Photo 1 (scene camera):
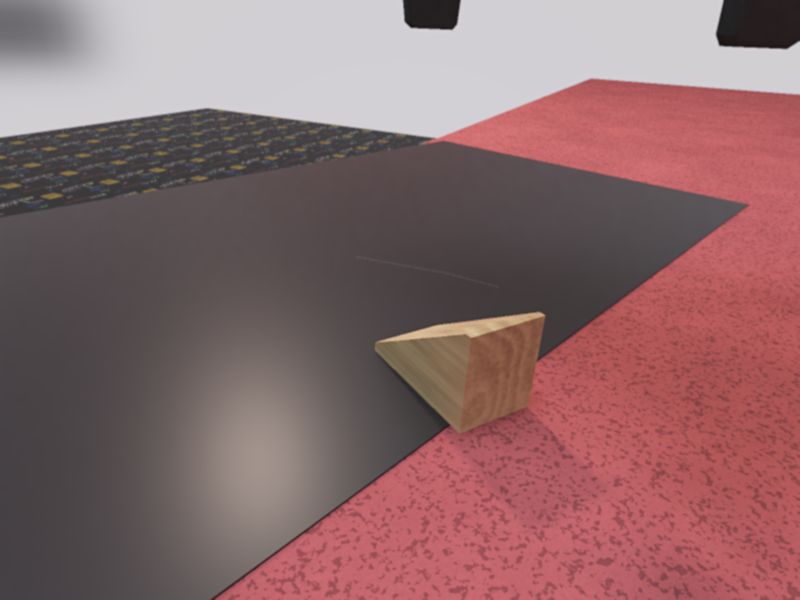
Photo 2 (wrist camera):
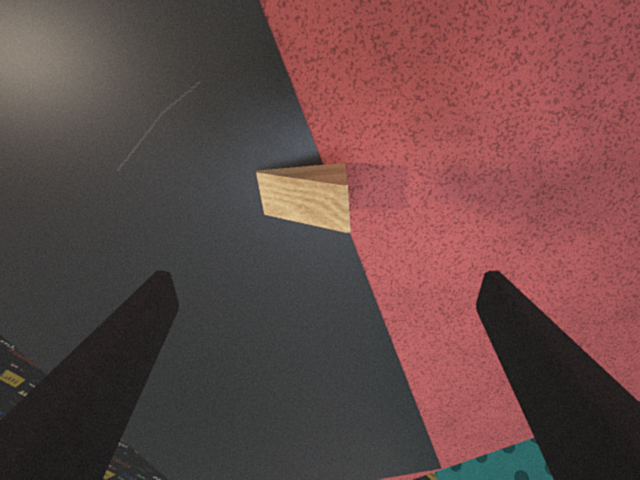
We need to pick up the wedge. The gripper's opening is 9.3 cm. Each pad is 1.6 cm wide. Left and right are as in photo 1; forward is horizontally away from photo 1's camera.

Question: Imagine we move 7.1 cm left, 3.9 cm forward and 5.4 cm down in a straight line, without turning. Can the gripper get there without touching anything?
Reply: Yes.
